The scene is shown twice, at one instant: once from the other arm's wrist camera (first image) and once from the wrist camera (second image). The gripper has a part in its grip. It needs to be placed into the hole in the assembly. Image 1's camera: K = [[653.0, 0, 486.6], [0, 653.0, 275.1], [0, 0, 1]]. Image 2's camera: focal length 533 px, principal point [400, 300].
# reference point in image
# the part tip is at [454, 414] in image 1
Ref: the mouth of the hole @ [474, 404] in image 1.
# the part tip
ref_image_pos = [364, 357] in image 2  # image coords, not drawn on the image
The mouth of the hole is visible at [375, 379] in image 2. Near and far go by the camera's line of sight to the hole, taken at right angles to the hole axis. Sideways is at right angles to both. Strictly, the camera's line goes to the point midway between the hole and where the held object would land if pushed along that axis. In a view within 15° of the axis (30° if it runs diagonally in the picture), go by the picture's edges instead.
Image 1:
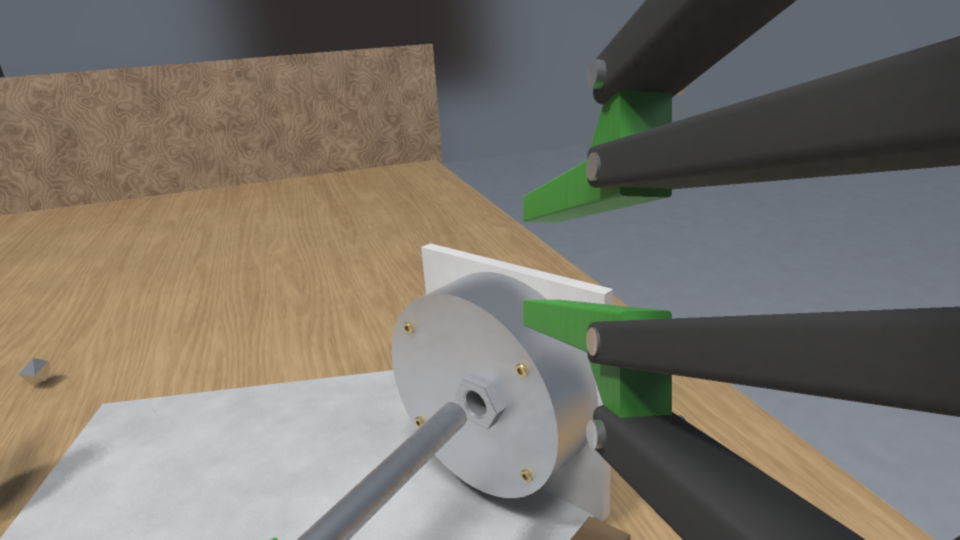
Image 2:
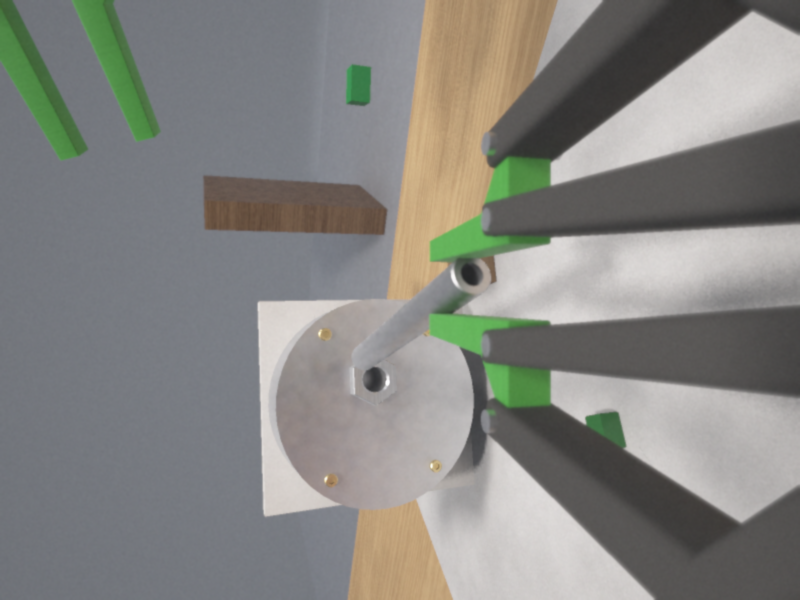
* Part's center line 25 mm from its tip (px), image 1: [418, 449]
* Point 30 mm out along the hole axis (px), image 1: [425, 438]
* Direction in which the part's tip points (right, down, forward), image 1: [0.50, -0.35, 0.79]
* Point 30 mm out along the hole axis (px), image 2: [396, 380]
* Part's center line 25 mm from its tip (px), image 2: [380, 344]
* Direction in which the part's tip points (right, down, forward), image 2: [-0.32, 0.30, 0.90]
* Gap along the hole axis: 23 mm
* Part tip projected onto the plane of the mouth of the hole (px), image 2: [350, 358]
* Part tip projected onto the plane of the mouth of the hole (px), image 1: [491, 389]

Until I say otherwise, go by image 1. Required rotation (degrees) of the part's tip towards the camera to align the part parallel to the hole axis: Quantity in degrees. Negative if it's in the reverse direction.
8

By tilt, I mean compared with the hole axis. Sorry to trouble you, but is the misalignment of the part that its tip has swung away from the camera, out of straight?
Yes

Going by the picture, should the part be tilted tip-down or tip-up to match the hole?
tip-down

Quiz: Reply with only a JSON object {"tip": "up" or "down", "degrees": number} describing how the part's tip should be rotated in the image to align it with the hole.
{"tip": "down", "degrees": 7}

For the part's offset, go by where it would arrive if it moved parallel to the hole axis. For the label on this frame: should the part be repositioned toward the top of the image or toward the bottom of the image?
Bottom

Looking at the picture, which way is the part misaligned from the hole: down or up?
Up

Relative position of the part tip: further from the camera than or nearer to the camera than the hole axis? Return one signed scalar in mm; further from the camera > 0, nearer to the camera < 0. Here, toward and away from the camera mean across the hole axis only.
-16

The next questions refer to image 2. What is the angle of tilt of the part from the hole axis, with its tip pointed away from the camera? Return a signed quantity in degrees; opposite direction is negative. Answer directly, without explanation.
1
